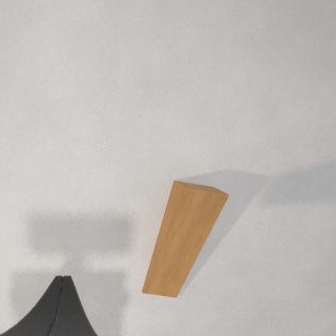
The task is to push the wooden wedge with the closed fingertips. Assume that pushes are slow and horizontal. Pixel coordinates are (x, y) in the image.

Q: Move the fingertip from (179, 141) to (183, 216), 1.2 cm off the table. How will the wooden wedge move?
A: It slides along with almost no turn.

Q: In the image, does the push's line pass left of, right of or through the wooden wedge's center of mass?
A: Through it

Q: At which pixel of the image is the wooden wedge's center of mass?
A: (182, 233)
